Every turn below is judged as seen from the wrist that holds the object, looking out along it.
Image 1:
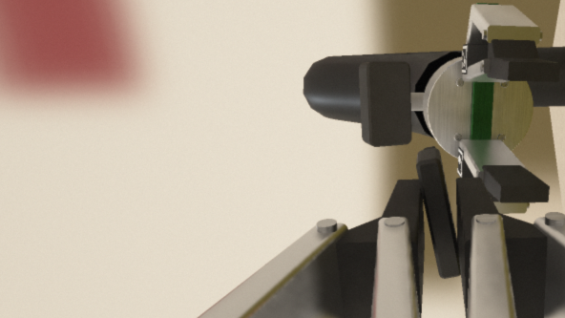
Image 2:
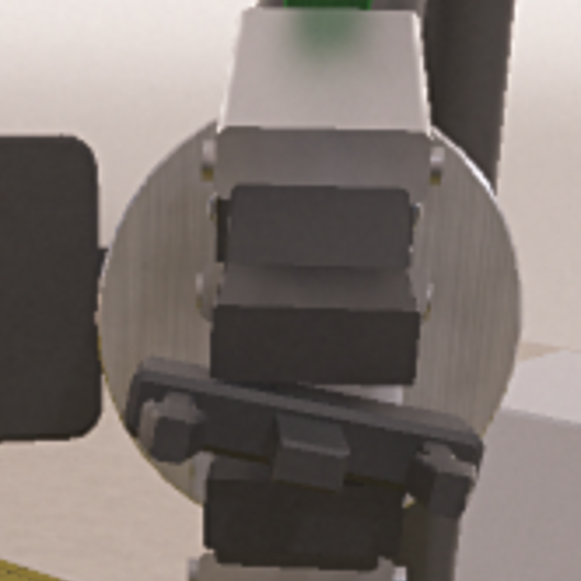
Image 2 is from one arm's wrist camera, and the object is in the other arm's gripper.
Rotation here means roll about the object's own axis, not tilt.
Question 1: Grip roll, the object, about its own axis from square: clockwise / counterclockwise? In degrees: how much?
Counterclockwise, 9°
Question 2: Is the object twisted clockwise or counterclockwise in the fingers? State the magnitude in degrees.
Counterclockwise, 9°
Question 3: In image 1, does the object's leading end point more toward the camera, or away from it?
Away
